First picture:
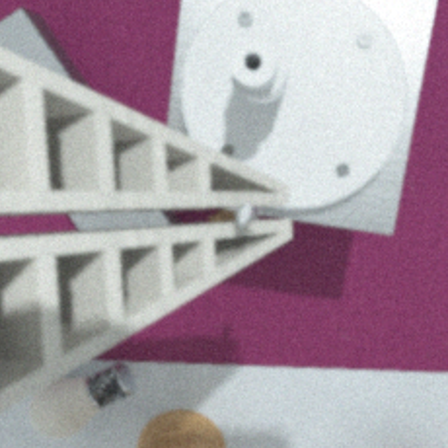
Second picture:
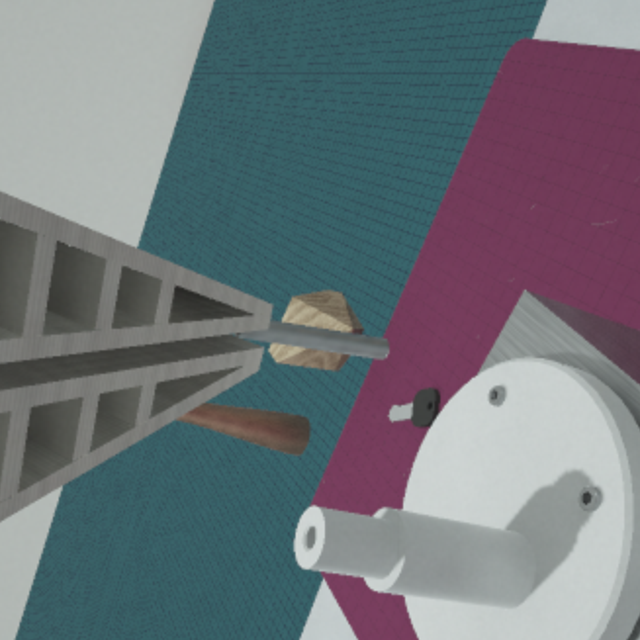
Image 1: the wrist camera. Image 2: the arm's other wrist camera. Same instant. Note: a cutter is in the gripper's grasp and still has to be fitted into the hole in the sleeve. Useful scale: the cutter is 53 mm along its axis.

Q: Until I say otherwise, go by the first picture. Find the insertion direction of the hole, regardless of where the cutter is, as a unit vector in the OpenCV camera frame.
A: [-0.05, -0.19, 0.98]

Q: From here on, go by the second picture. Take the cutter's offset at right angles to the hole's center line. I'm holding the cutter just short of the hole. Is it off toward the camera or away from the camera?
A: It's off toward the camera.

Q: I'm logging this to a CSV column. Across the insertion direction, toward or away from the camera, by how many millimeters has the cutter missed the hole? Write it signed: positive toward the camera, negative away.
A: 12

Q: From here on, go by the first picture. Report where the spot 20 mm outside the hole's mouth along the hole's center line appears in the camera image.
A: [245, 50]

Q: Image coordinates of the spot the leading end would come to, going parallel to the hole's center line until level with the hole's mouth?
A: [252, 213]

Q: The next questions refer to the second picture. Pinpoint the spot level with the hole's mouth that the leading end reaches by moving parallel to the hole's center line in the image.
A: [387, 349]

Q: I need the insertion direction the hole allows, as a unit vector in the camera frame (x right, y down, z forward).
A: [0.87, 0.23, 0.44]

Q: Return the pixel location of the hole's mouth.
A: [309, 537]

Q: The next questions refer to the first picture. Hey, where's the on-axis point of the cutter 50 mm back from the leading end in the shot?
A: [245, 214]

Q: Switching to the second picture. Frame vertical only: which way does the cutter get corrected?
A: Toward the bottom

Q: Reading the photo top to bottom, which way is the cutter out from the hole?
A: Toward the top

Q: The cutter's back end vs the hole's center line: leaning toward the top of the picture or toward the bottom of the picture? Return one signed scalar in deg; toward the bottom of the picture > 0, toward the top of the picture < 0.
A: 6

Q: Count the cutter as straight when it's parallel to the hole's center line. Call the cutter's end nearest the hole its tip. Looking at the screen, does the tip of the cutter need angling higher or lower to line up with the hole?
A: Lower

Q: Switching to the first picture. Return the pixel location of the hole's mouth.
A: [252, 61]

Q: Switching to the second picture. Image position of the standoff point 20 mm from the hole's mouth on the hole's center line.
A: [195, 518]

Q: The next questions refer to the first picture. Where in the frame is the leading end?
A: [252, 213]

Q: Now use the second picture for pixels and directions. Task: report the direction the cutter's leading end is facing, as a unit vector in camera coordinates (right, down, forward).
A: [0.92, 0.13, 0.36]

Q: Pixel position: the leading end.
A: [385, 349]

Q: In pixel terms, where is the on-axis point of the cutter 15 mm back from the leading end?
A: [294, 335]

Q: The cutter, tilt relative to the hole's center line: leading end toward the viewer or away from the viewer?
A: toward

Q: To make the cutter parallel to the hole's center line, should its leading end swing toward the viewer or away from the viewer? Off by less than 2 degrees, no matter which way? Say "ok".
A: away
